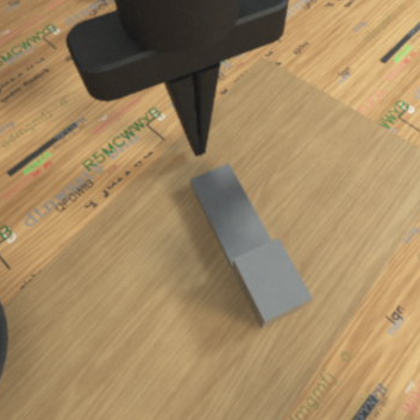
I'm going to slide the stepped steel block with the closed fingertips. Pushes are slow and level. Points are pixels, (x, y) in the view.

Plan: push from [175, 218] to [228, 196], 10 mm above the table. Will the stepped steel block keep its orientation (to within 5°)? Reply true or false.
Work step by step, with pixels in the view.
In the view, it goes mostly right.
The center of mass is at [252, 253].
The push's line passes above the center of mass.
Pushing right, above the center of mass, turns it clockwise.
Answer: false
